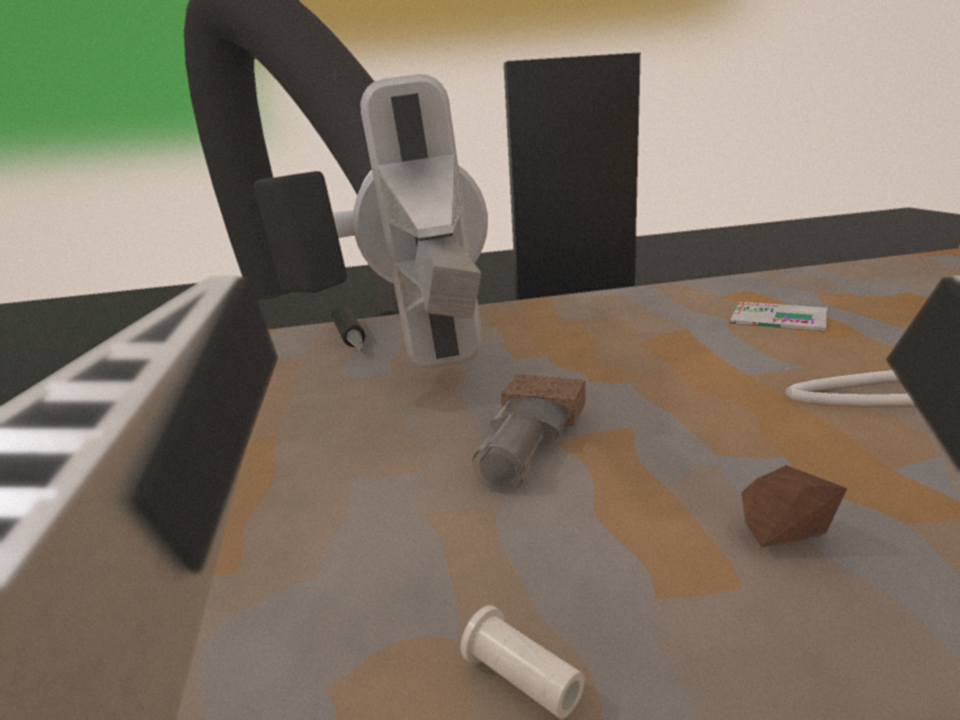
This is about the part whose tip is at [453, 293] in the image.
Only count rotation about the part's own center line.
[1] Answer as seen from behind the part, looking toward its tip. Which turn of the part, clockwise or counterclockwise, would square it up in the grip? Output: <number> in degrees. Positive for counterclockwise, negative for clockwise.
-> -18

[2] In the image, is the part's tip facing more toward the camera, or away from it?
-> Toward
